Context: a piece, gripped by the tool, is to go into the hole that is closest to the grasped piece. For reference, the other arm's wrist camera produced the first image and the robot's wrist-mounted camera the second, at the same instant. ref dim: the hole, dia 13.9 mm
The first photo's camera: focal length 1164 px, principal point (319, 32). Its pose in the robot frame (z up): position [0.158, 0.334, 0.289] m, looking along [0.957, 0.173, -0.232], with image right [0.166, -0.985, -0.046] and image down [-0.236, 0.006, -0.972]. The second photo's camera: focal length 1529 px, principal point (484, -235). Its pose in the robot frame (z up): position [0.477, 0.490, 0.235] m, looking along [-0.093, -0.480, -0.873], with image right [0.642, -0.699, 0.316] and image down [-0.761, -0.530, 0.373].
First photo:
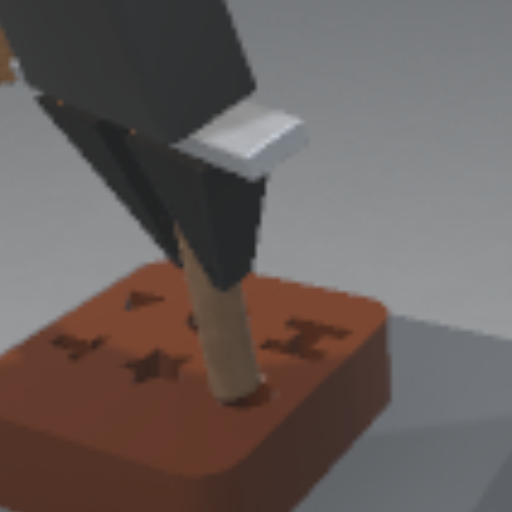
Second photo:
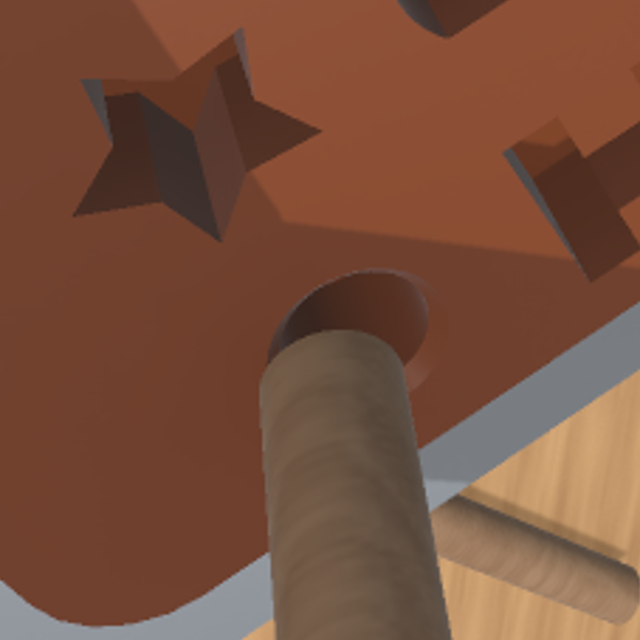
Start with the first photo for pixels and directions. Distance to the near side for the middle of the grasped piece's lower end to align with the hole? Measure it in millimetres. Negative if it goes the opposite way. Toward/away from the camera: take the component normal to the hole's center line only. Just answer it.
-2
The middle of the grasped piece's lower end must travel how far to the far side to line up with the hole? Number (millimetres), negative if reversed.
+2
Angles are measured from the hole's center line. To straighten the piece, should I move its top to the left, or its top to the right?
Top to the right
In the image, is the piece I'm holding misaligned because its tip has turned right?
Yes
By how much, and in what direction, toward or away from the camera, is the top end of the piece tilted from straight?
4.1° toward the camera
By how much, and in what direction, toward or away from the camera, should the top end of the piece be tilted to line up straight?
4.1° away from the camera
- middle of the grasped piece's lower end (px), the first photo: (235, 383)
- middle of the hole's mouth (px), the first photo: (246, 390)
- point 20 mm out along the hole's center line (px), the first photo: (242, 319)
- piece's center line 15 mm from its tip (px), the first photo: (224, 333)
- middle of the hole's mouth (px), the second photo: (359, 345)
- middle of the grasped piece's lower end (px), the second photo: (332, 386)
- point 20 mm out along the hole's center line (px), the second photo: (422, 524)
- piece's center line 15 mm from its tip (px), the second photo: (350, 531)
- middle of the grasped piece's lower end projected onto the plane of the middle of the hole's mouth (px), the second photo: (323, 358)
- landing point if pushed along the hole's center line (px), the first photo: (236, 395)
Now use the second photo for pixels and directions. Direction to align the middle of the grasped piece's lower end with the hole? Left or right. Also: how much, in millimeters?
3 mm right
